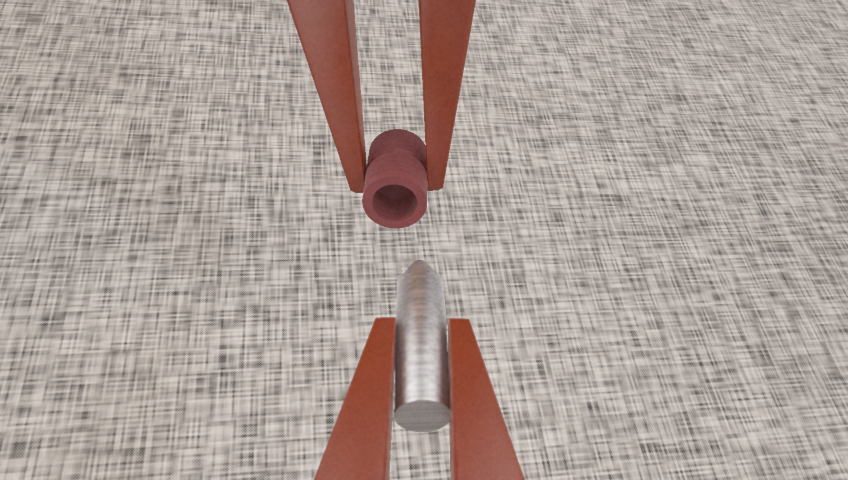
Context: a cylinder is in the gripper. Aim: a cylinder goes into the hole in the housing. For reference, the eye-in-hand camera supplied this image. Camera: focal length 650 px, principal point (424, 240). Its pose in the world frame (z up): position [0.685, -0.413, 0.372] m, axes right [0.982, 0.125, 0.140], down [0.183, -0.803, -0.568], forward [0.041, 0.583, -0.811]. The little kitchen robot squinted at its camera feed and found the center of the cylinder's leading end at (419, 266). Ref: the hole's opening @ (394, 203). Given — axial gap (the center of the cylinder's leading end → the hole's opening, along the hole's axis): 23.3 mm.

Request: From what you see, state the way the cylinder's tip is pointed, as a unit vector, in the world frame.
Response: [-0.11, 0.97, -0.23]

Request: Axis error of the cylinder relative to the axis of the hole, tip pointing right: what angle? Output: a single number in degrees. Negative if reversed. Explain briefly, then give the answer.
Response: Tip at (419, 266)
30 mm back along its center line: (422, 379)
If it were straight, that would be at (417, 376)
The difference has a component of 4.9 px right
At about 5.42 px/mm, that's 4.9 / 5.42 = 0.9 mm
Its back end leans asin(0.9 / 30) = 2° that way, so its tip points left
So: -2

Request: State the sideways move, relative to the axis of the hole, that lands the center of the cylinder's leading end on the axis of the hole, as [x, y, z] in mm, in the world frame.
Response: [-6.4, -0.8, -1.0]

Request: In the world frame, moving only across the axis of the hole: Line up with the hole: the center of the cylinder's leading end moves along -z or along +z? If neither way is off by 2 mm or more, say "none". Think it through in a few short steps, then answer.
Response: Move right ≈ -6.5 mm, along [0.99, 0.10, 0.09]
Move farther from the camera ≈ 0.5 mm, along [0.11, -0.25, -0.96]
z: -6.5 × 0.09 + 0.5 × -0.96 = -1.1 mm
So: none

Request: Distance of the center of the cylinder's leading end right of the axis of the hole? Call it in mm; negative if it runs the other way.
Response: 6.5

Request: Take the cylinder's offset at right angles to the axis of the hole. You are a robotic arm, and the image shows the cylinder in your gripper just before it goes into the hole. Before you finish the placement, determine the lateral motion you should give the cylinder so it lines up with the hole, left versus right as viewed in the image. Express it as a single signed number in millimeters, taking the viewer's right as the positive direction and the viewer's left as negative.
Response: -6.5 mm

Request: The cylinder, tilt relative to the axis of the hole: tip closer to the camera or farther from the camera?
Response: closer

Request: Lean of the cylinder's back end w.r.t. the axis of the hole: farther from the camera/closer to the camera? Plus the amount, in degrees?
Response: 2° farther

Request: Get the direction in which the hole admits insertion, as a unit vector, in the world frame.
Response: [-0.08, 0.96, -0.26]

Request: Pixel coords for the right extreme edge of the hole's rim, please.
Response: (417, 204)

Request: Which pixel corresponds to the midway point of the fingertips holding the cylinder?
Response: (422, 325)

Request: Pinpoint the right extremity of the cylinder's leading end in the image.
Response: (428, 266)

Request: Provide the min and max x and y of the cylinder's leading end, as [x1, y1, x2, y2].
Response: [410, 260, 428, 272]

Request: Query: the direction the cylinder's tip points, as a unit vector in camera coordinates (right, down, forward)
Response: [-0.02, -0.67, 0.75]

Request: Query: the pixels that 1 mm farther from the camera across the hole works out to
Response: 3.3

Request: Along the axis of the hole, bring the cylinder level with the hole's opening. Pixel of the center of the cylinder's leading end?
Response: (421, 203)

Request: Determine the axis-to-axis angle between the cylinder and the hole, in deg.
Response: 3
